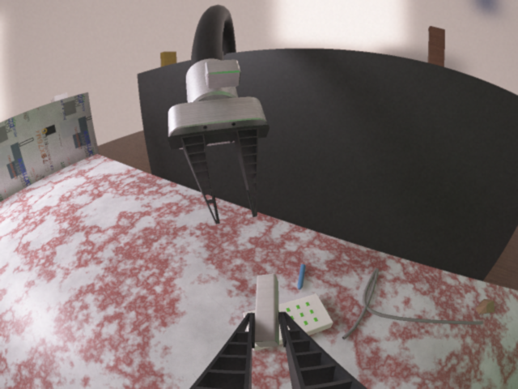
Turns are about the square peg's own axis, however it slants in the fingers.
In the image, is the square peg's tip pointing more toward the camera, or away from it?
away
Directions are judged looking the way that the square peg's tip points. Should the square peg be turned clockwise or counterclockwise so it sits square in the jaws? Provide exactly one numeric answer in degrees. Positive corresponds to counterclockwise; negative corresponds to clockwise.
-14
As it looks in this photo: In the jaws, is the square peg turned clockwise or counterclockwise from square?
counterclockwise
